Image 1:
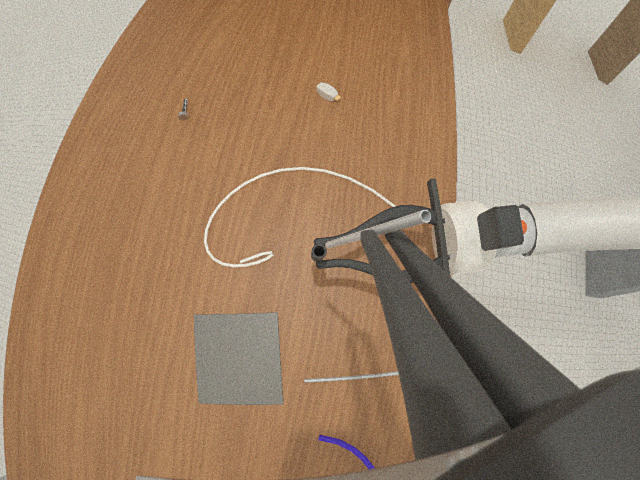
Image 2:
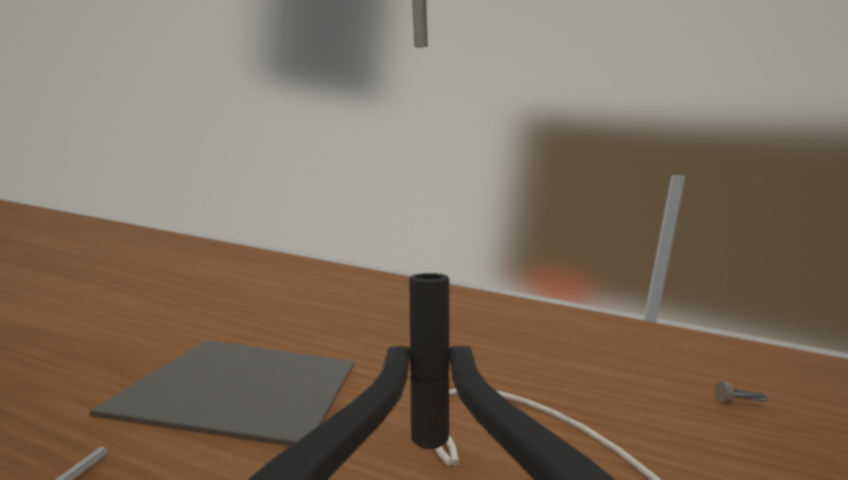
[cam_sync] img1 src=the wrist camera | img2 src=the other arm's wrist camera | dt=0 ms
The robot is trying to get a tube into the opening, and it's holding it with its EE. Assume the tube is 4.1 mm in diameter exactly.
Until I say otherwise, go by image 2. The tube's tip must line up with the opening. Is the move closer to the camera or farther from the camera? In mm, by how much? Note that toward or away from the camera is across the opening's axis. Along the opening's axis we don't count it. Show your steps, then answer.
Tip at (421, 46), opening at (429, 276)
Gap along the axis ≈ 68.1 mm
Pushed straight in, it lands at (422, 278)
Its miss has a component of 2.0 px closer to the camera
Scale that way ≈ 0.66 px/mm
Offset = 2.0 / 0.66 = 3.0 mm
Answer: 3.0 mm farther
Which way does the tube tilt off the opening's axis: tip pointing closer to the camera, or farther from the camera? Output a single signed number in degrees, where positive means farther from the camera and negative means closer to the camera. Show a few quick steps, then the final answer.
If it were straight, the tube would be seen about 107° from end-on
It's seen about 94° from end-on
Its back end leans 107 - 94 = 13° closer to the camera, so its tip points farther from the camera
Answer: +13
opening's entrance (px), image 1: (319, 251)
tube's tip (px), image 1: (328, 244)
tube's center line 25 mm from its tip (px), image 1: (342, 240)
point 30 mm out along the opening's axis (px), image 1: (320, 247)
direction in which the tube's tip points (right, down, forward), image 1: [-0.27, 0.10, 0.96]
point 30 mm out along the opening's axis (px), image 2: (428, 180)
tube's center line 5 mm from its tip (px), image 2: (420, 27)
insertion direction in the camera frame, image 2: [0.01, 0.99, 0.13]
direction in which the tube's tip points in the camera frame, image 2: [0.04, 0.94, 0.35]
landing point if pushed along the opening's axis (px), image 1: (323, 253)
